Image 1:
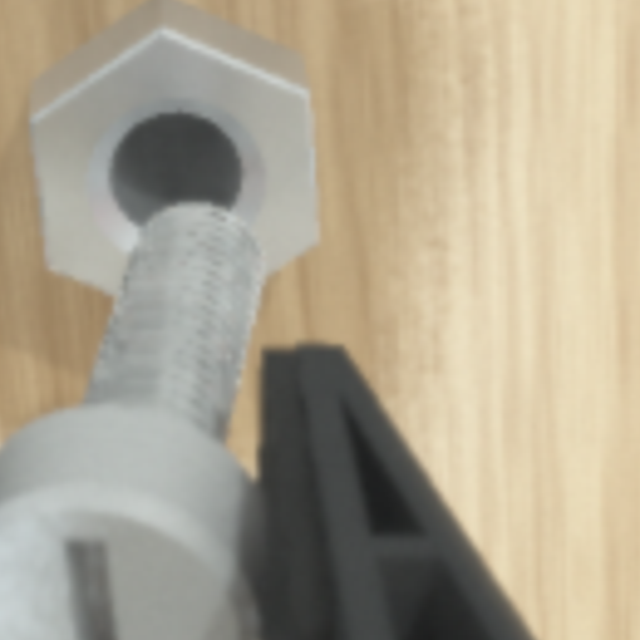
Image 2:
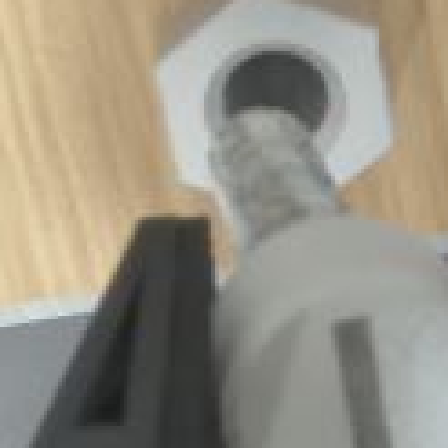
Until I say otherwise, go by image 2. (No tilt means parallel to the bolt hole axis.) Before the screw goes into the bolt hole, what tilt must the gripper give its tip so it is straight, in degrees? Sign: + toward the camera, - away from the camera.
+6°
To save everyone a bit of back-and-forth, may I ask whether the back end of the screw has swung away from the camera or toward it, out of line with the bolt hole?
Toward
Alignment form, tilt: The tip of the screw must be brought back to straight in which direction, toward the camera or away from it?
The tip must be brought back 6° toward the camera.
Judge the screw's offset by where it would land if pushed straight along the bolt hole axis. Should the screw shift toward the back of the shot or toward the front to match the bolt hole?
Toward the back
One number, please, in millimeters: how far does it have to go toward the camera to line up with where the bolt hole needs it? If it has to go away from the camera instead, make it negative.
-1.1 mm
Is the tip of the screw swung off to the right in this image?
No.
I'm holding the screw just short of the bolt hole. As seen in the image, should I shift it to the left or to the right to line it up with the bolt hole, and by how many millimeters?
To the right, 1.5 mm
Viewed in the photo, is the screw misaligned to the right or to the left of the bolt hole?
Left
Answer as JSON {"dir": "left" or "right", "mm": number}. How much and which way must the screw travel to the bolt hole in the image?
{"dir": "right", "mm": 1.5}
